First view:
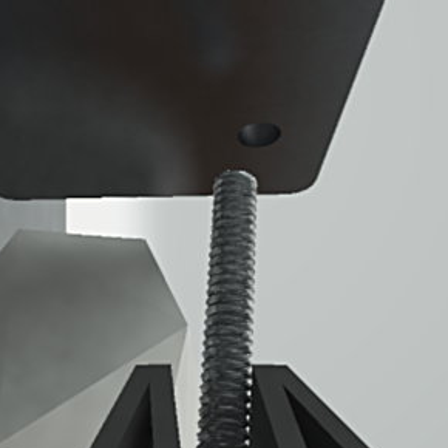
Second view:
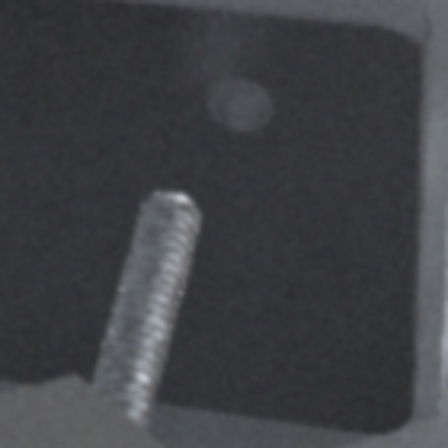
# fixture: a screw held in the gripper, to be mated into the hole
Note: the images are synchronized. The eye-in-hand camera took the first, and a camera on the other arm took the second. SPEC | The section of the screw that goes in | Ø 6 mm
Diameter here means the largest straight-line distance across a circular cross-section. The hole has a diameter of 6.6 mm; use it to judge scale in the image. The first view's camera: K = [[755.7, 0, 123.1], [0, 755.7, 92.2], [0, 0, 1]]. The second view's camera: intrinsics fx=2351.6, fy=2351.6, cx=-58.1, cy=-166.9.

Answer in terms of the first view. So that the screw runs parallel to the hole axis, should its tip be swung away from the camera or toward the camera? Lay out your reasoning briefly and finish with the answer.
If it were straight, the screw would be seen about 59° from end-on
It's seen about 57° from end-on
Its tail end leans 59 - 57 = 2° toward the camera, so its tip points away from the camera
So: Toward

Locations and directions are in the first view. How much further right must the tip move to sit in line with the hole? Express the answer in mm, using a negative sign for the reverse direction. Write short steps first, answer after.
Tip at (235, 181), hole at (259, 135)
Gap along the axis ≈ 11.0 mm
Pushed straight in, it lands at (226, 116)
Its miss has a component of 29.3 px left
Scale that way ≈ 6.81 px/mm
Offset = 29.3 / 6.81 = 4.3 mm
So: 4.3

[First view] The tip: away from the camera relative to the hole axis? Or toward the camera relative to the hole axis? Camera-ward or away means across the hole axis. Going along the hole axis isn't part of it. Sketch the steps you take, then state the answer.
The first view: tip at (235, 181), hole at (259, 135)
The second view: tip at (171, 211), hole at (240, 104)
Let g be the gap along the axis, d the offset away from the first view's camera, and s the offset to the right in the first view
s ≈ -4.3 mm
In the first view it looks 5.7 mm out along the axis: 0.83 g + 0.56 d + 0.01 s = 5.7
In the second view it looks -3.6 mm across the axis (right is positive): 0.91 d - 0.42 s = -3.6
Solving: g = 10.9 mm, d = -5.9 mm
So: Toward

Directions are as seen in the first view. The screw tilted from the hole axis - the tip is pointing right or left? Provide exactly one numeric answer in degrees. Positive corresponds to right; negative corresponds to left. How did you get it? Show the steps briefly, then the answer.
Tip at (235, 181)
30 mm back along its center line: (224, 406)
If it were straight, that would be at (266, 410)
The difference has a component of 40.9 px left
At about 8.97 px/mm, that's 40.9 / 8.97 = 4.6 mm
Its tail end leans asin(4.6 / 30) = 9° that way, so its tip points right
So: 9
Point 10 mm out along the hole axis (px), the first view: (268, 192)
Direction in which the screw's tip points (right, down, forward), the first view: [0.13, -0.77, 0.63]
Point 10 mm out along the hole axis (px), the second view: (222, 167)
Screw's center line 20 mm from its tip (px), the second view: (127, 375)
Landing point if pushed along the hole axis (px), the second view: (192, 142)
